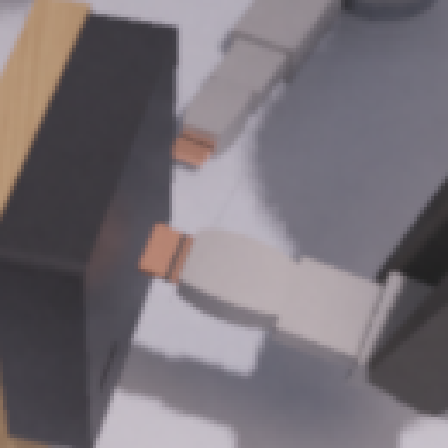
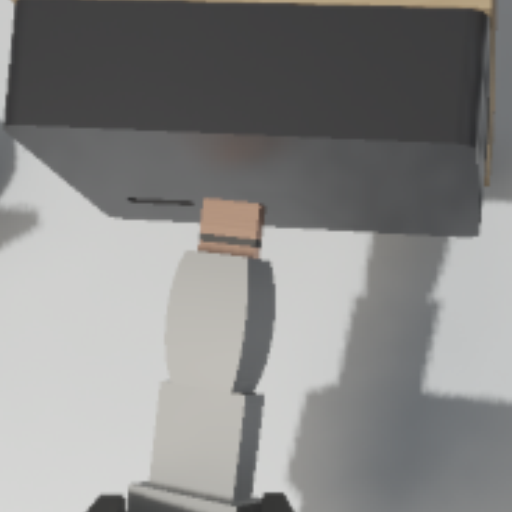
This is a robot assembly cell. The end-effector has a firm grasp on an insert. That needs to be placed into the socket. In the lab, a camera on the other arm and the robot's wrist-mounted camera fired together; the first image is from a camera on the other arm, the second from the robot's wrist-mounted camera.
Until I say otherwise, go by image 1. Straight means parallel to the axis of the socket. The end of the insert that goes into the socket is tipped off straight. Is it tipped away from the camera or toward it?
toward
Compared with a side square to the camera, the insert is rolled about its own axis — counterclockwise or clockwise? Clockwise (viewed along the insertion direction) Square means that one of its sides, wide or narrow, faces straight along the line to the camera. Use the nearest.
clockwise
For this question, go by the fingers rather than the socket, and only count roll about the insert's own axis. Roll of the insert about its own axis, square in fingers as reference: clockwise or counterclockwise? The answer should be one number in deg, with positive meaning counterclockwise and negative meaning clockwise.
27
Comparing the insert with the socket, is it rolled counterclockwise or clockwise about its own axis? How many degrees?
counterclockwise, 17 degrees
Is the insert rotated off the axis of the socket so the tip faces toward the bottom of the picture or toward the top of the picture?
up
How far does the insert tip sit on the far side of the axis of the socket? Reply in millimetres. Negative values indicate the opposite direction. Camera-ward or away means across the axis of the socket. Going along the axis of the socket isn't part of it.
-2.9
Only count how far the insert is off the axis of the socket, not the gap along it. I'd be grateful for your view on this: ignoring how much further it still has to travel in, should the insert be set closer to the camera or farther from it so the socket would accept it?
farther
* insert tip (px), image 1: (147, 246)
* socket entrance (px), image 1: (108, 366)
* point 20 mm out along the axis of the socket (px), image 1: (219, 389)
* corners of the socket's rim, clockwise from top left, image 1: (115, 339), (115, 350), (100, 392), (100, 382)
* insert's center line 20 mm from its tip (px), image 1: (258, 288)
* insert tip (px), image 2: (234, 201)
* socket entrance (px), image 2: (161, 201)
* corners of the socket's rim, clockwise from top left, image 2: (126, 197), (191, 201), (196, 206), (131, 202)
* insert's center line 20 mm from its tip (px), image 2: (216, 351)
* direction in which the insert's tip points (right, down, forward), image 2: [0.12, -0.98, -0.16]
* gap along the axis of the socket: 3.1 mm
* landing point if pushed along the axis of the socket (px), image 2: (236, 178)
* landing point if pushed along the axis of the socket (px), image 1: (129, 243)
